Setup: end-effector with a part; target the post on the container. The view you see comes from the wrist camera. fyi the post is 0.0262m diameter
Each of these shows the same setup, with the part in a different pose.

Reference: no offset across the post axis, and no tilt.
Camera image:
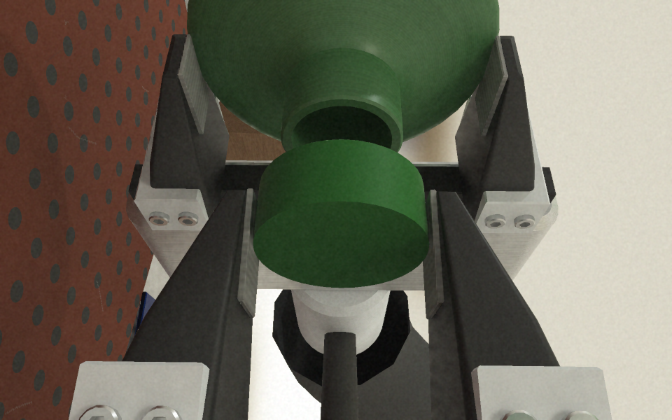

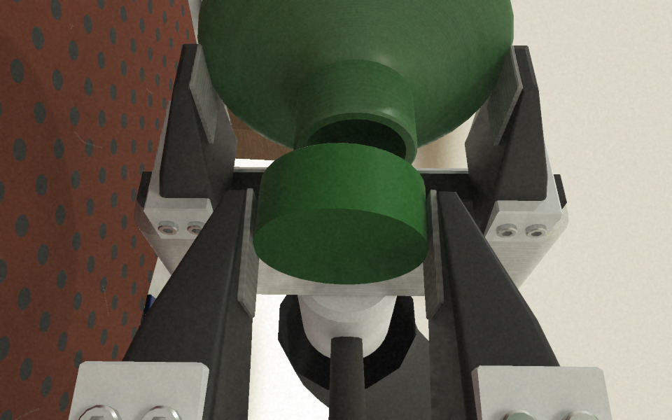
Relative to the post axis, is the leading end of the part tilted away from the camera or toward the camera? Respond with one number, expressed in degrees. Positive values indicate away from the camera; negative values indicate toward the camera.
-3
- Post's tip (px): (355, 154)

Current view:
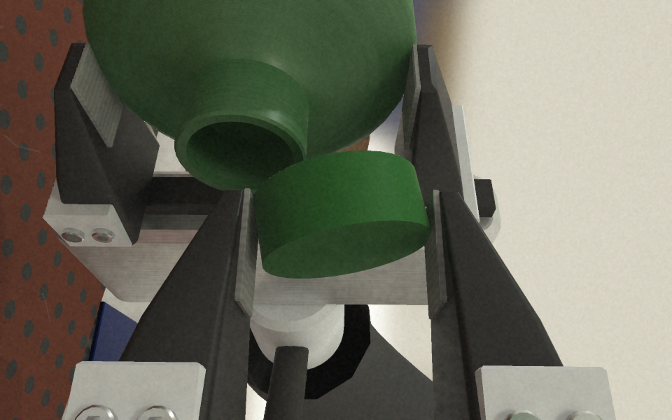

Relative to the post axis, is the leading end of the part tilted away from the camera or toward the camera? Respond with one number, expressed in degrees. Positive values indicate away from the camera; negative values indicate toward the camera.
-11
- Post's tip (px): (240, 158)

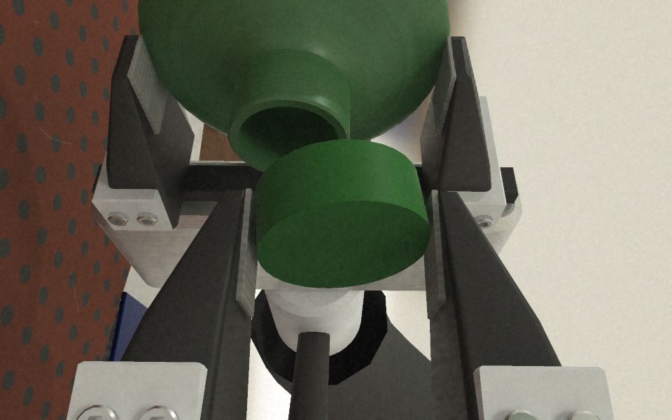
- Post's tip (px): (288, 142)

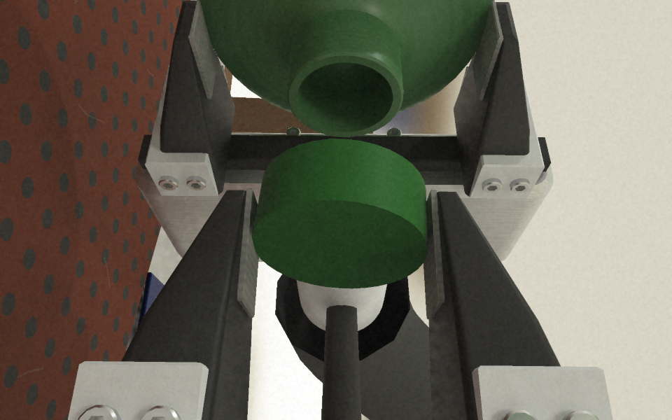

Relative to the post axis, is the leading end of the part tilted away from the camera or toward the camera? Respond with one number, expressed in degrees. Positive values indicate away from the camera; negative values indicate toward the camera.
0
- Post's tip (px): (344, 100)

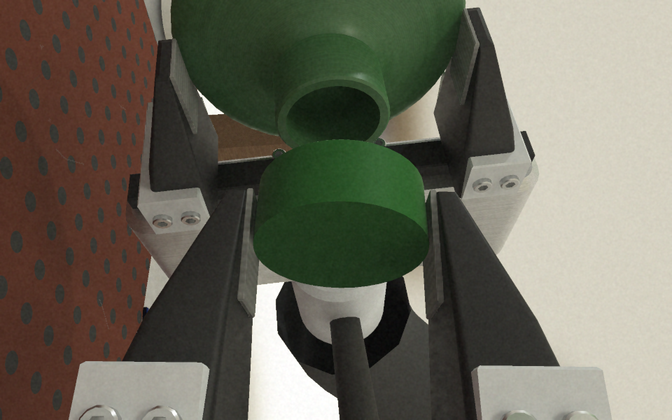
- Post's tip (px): (333, 121)

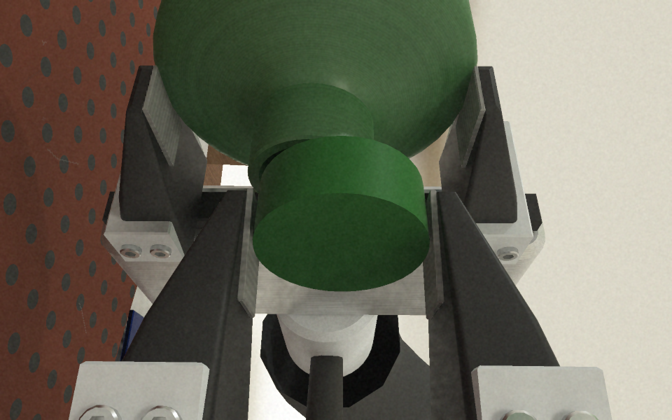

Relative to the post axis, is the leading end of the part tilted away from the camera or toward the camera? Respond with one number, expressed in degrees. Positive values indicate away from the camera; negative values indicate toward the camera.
+4
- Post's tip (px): (311, 179)
